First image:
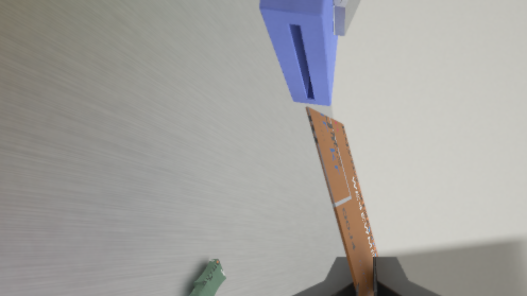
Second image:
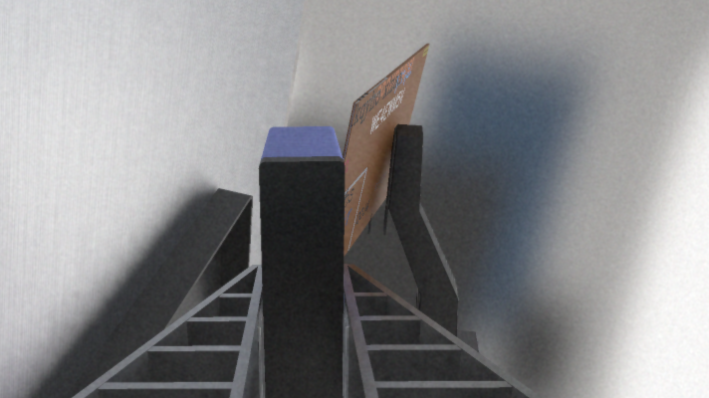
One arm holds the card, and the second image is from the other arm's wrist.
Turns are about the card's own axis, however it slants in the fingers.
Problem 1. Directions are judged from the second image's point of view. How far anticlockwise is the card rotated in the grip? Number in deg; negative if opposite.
-8

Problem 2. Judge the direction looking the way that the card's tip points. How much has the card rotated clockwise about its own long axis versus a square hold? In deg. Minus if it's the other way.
-8

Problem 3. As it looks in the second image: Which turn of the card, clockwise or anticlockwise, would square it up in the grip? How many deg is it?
Anticlockwise, 8 degrees

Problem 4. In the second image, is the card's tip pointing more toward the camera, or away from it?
Toward
